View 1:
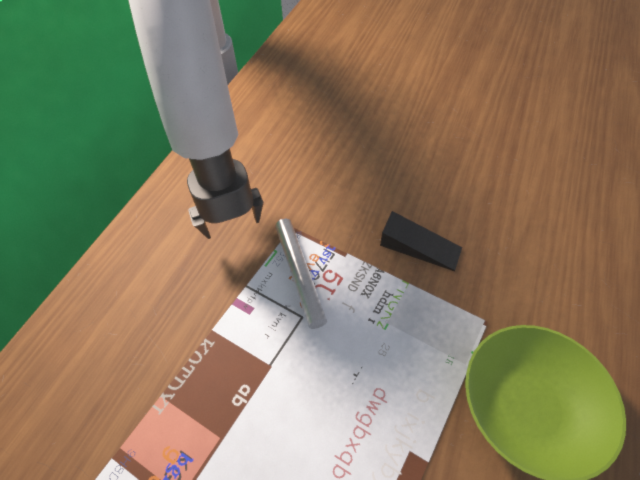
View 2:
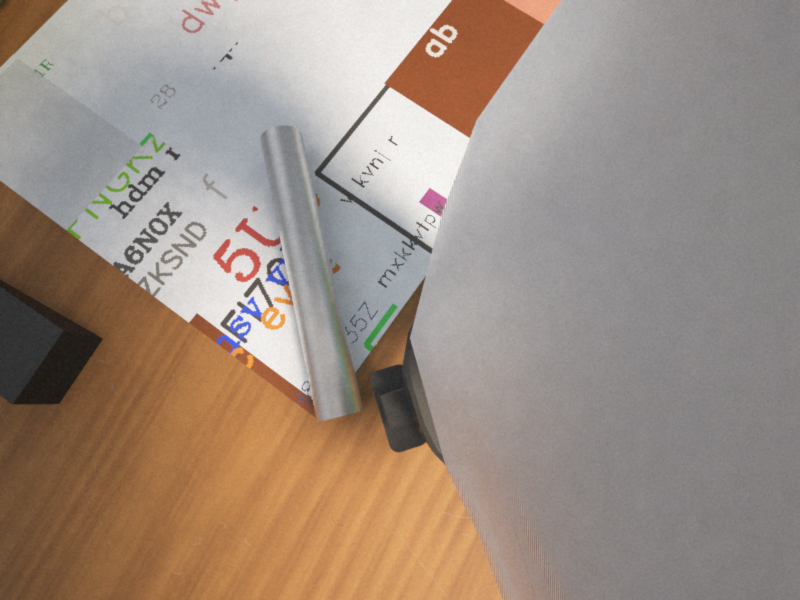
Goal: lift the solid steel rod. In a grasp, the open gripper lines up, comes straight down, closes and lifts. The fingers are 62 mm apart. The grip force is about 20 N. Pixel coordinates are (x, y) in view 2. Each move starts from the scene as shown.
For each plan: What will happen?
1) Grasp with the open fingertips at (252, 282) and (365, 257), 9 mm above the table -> It's held firmly, and lifts cleanly.
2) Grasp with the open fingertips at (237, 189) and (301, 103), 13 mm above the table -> It slips out as the fingers close.
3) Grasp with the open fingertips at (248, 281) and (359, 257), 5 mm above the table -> It's held firmly, and lifts cleanly.
